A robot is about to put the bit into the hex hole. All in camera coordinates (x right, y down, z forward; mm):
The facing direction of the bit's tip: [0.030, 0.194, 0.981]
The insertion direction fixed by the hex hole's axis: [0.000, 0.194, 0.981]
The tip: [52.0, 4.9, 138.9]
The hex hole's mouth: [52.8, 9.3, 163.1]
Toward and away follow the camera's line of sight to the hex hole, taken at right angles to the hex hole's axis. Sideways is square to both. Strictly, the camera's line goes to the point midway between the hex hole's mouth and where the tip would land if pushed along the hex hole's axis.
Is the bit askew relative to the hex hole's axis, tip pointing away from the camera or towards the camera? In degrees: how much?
away, 2°
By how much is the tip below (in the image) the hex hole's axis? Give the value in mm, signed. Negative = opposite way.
0
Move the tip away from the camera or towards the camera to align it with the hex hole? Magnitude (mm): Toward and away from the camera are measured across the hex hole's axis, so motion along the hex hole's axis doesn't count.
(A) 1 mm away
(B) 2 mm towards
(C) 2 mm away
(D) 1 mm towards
A
